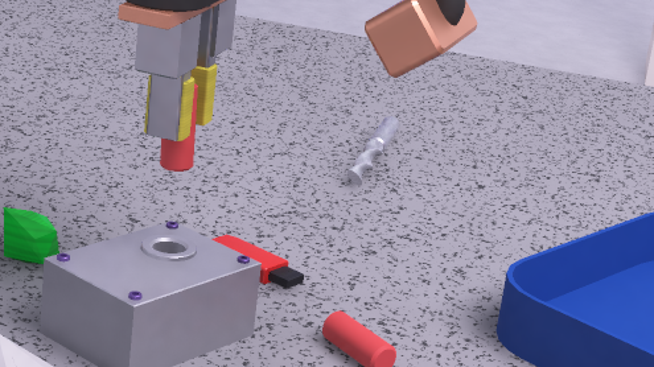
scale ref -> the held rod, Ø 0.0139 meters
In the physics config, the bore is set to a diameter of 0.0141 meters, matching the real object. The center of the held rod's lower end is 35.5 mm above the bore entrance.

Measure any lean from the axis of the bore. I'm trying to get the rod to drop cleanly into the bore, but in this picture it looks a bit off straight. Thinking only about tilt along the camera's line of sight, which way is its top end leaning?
Away from the camera

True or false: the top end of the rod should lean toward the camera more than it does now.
True

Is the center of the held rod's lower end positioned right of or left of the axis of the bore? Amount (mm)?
0.1 mm right

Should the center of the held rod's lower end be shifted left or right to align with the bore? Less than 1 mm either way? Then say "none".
none
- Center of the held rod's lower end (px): (176, 167)
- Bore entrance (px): (169, 245)
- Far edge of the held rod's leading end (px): (176, 164)
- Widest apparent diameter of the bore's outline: 33 px
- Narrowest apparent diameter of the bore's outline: 13 px
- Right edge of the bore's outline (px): (185, 246)
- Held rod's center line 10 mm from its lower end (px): (177, 144)
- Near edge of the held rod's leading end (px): (176, 171)
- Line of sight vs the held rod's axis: 74 deg
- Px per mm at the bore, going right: 2.4
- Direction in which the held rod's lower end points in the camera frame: [-0.08, 0.96, 0.29]
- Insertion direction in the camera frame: [-0.11, 0.93, 0.36]
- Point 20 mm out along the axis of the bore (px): (173, 202)
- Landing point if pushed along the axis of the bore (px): (169, 245)
